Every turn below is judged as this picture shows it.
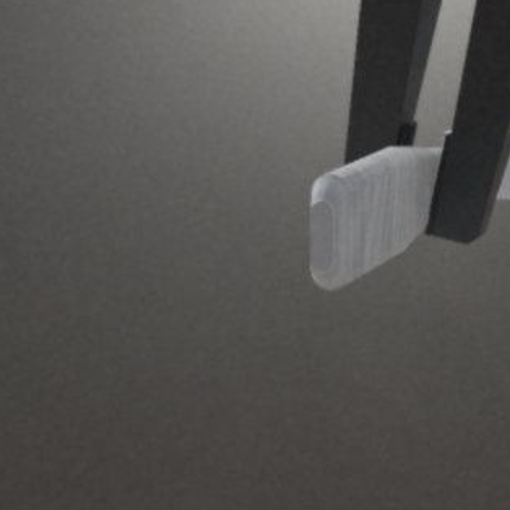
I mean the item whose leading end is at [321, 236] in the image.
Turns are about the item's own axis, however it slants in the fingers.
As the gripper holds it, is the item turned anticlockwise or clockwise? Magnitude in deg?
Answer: Anticlockwise, 11 degrees
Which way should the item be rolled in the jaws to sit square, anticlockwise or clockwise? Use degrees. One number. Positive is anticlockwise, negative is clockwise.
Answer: -11
